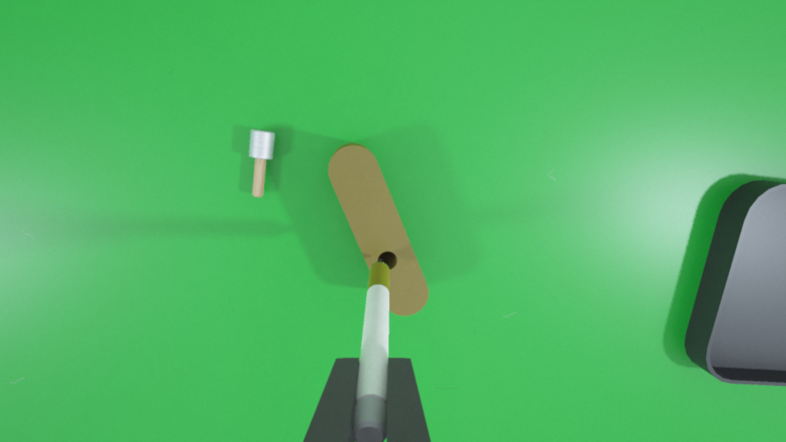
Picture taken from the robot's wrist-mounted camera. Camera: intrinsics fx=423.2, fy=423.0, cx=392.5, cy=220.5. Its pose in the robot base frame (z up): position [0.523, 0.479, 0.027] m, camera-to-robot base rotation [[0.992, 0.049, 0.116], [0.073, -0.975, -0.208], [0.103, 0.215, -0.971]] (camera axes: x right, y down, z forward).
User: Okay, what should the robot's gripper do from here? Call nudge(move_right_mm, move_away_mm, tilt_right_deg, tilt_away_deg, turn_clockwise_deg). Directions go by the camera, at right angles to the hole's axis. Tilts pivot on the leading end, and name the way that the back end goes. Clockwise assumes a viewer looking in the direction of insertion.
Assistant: nudge(3.2, 2.8, 8, -7, 0)

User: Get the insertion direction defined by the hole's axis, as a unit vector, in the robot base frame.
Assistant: [0.00, 0.00, -1.00]

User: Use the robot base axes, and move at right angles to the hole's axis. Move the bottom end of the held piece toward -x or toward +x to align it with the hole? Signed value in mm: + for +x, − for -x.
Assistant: 4.0

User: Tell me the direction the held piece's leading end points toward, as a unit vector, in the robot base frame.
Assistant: [0.09, 0.16, -0.98]

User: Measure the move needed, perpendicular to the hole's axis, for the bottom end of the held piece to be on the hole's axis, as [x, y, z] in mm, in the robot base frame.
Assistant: [4.0, -1.7, 0.0]

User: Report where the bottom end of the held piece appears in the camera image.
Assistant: (380, 259)

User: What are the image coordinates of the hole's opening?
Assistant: (387, 260)

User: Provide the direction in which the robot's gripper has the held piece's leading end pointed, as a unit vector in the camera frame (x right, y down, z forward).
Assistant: [0.00, -0.37, 0.93]

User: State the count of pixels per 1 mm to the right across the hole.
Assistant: 2.0

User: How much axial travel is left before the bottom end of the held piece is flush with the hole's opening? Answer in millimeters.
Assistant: 3.9 mm

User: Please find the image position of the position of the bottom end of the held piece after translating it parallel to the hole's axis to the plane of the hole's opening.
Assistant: (379, 257)

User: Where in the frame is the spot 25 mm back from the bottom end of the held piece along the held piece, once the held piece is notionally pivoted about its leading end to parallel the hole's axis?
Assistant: (384, 277)
